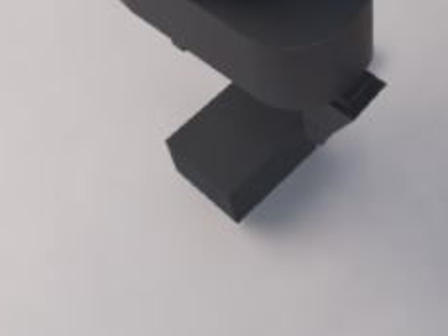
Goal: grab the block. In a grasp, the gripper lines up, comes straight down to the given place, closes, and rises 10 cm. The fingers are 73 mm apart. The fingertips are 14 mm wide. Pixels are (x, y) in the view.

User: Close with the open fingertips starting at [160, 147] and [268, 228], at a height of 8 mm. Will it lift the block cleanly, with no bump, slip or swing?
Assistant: Yes.
